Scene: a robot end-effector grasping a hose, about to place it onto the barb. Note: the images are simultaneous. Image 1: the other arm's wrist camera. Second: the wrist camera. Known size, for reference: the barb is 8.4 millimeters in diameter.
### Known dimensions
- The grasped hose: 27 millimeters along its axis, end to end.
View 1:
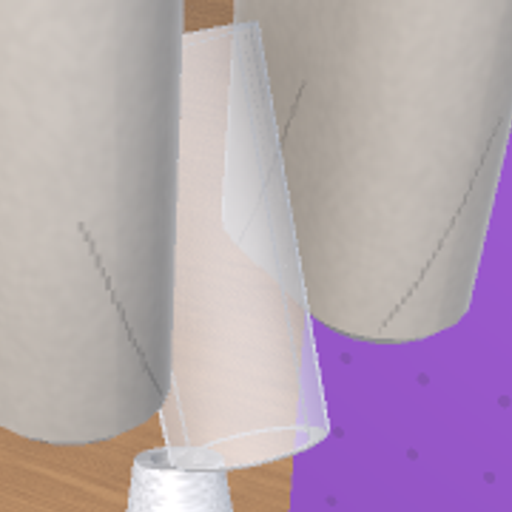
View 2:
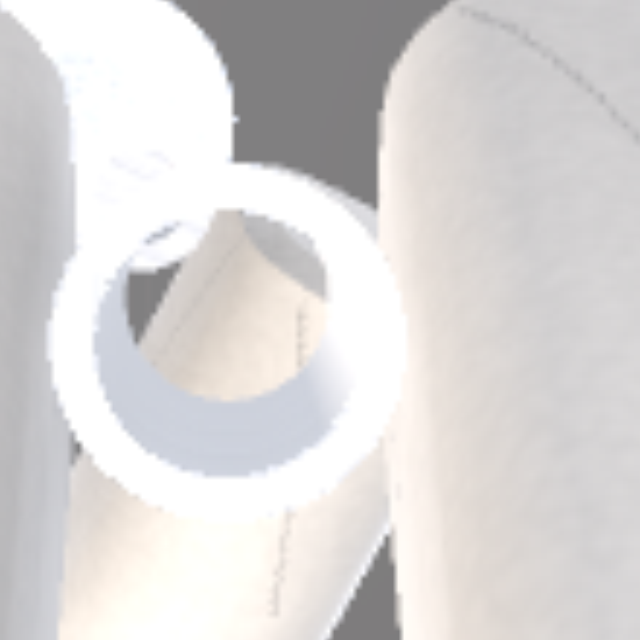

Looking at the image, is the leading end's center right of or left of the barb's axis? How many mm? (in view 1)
5.2 mm right

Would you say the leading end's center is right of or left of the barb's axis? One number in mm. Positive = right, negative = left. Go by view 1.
5.2

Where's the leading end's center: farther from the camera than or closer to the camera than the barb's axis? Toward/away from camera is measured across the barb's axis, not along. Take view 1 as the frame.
Closer

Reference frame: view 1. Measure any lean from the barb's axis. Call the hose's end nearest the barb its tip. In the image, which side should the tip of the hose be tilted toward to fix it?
Left

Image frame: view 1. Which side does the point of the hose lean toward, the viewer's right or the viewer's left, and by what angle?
The viewer's right, 11.3°

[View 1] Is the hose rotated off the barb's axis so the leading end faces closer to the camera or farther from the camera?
Closer

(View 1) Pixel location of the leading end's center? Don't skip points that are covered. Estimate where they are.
x=250, y=448

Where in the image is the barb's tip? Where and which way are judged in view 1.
x=178, y=458

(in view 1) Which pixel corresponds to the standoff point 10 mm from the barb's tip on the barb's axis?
x=175, y=319

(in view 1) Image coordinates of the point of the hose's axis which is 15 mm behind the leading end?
x=206, y=232

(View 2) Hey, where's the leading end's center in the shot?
x=227, y=298

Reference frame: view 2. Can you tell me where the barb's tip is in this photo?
x=140, y=196

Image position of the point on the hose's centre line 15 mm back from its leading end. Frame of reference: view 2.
x=227, y=321

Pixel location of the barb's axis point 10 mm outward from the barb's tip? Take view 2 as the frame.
x=171, y=234

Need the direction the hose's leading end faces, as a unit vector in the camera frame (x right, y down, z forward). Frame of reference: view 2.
[-0.02, -0.03, 1.00]

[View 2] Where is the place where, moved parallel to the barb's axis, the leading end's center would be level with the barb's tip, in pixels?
x=223, y=292

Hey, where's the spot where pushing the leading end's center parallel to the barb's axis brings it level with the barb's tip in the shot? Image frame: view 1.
x=249, y=465

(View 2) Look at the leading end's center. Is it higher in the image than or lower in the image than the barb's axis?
Lower

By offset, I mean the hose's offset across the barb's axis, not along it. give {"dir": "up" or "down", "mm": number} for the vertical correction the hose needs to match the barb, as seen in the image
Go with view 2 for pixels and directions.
{"dir": "up", "mm": 4.4}
